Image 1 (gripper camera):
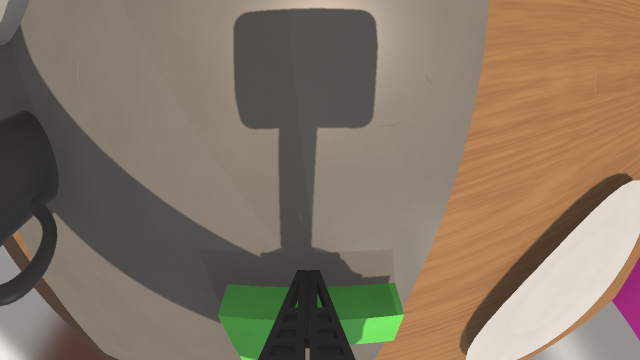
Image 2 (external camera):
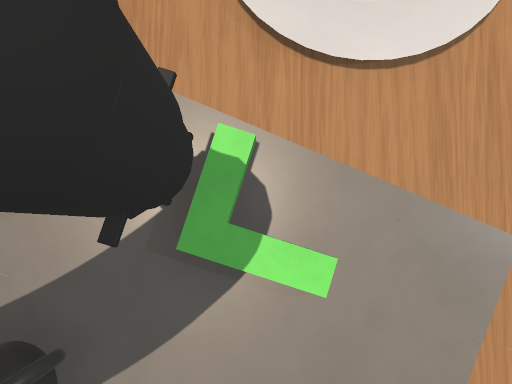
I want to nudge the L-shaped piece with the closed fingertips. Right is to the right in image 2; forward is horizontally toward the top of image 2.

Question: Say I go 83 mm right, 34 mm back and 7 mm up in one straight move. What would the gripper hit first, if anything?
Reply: The L-shaped piece
